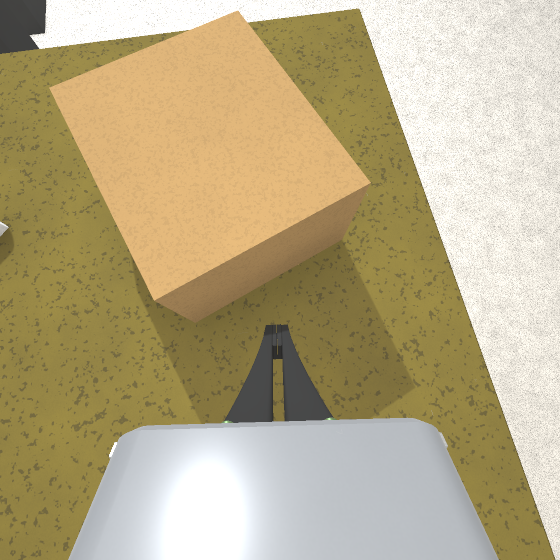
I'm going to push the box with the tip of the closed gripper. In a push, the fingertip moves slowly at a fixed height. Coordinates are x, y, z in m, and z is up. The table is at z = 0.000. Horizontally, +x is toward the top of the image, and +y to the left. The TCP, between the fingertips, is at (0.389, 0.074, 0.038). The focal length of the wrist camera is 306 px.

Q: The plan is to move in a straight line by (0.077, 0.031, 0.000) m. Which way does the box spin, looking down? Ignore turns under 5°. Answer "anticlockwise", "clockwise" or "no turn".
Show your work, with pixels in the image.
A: The push goes from (276, 330) to (227, 205).
In the image, it goes mostly up.
The center of mass is at (215, 174).
The push's line passes through the center of mass.
Pushing up, through the center of mass, slides it with almost no turn.
Answer: no turn
